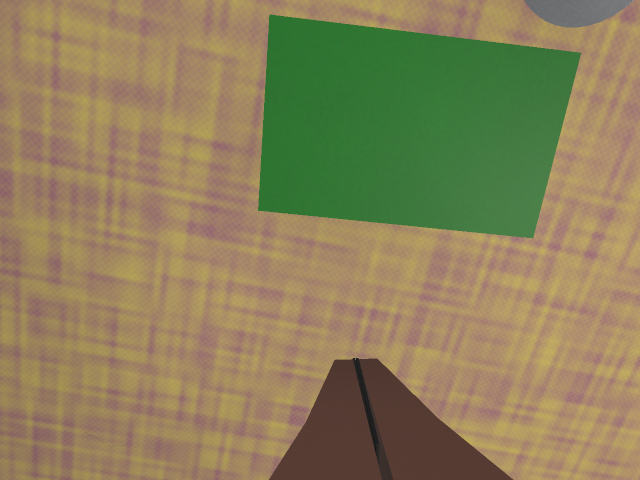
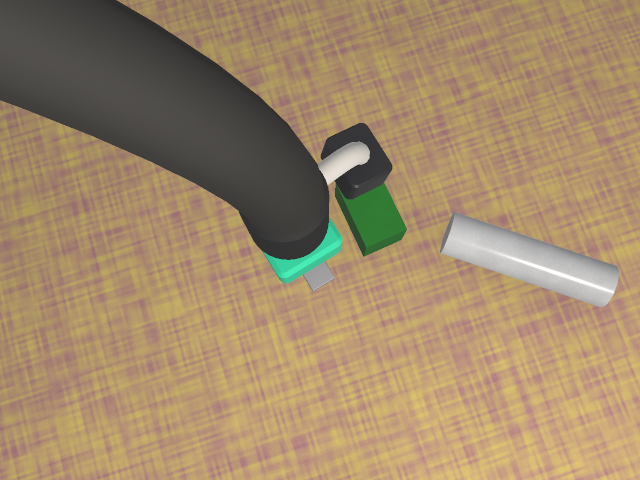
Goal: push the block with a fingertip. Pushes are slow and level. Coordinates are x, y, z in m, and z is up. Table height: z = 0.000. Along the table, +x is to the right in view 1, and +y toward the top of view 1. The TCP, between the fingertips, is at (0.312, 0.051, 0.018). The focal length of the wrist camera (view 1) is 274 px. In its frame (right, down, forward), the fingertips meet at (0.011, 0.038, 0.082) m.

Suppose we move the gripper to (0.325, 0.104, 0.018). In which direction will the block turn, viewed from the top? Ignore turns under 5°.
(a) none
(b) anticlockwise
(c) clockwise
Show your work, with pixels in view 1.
The push goes from (355, 366) to (411, 184).
In view 1, it goes mostly up.
The center of mass is at (385, 149).
The push's line passes right of the center of mass.
Pushing up, right of the center of mass, turns it counterclockwise.
Answer: b

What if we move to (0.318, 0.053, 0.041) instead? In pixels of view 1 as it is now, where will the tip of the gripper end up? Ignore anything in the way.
(399, 428)

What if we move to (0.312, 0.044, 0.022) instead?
(357, 399)
